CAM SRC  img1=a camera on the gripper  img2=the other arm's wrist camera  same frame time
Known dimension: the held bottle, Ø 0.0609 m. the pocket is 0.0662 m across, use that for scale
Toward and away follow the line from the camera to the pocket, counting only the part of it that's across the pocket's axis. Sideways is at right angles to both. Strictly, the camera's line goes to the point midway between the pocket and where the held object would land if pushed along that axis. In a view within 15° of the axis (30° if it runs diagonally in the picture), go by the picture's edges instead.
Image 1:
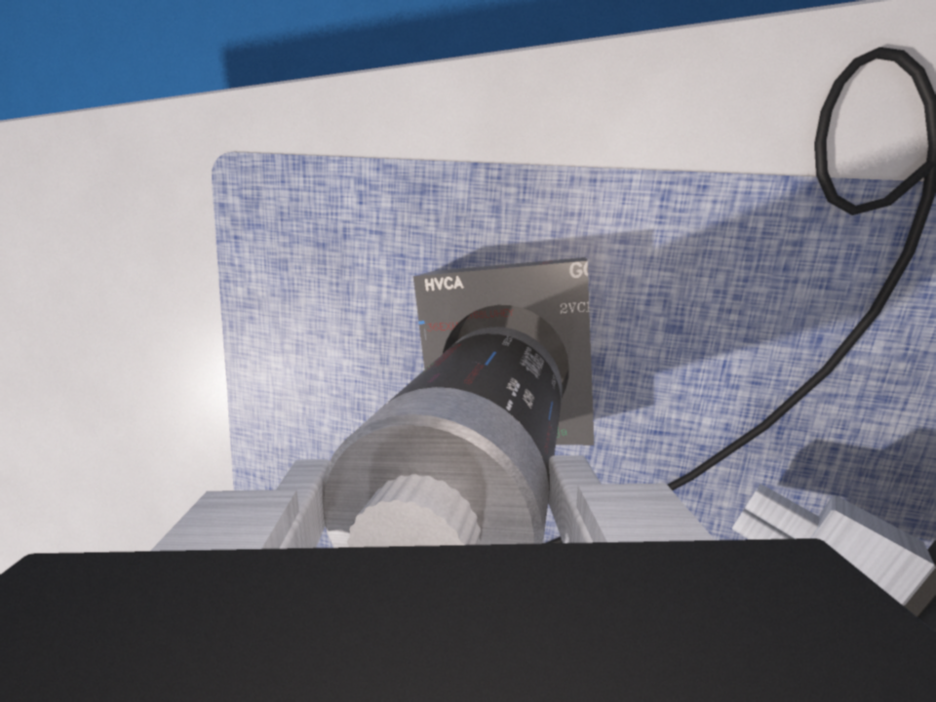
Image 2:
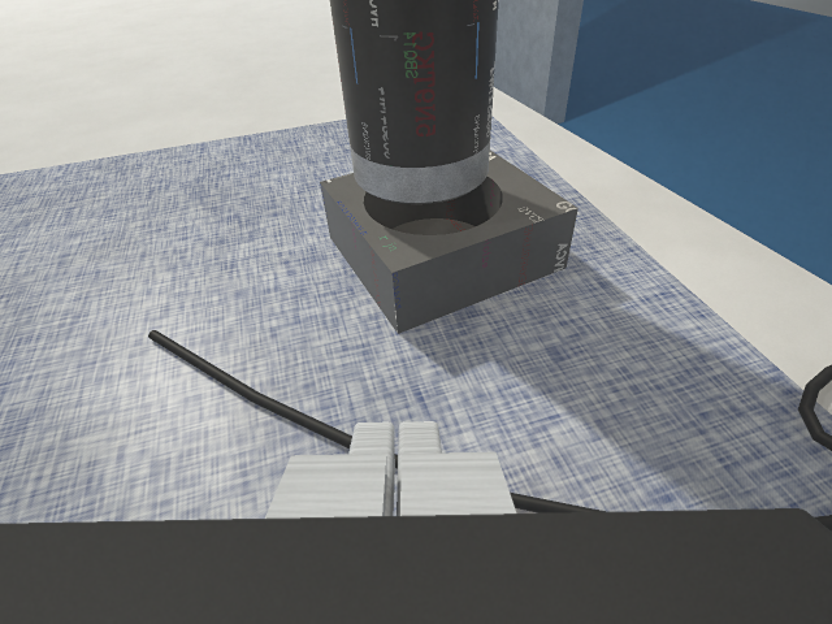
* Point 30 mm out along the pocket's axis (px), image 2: x=431, y=134
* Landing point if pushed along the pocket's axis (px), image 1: x=503, y=378
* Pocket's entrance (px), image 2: x=432, y=196
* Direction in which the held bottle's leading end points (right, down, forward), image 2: [0.04, 0.74, 0.68]
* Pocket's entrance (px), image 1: x=503, y=368
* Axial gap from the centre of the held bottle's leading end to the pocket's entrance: 1.36 cm
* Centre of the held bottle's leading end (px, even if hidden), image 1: x=498, y=387
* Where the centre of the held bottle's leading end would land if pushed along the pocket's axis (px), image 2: x=422, y=198
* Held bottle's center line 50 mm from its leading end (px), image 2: x=416, y=53
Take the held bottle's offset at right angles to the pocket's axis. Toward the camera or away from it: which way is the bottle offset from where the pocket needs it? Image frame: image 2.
Toward
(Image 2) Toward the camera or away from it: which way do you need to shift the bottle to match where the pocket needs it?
Away
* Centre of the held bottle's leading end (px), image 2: x=421, y=172
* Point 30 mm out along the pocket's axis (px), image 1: x=492, y=386
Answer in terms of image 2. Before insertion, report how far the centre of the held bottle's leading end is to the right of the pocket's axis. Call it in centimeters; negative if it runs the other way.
-0.50
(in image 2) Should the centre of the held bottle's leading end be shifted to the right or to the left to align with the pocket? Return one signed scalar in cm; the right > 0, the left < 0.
+0.50
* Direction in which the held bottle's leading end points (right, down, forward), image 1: [0.25, -0.25, 0.94]
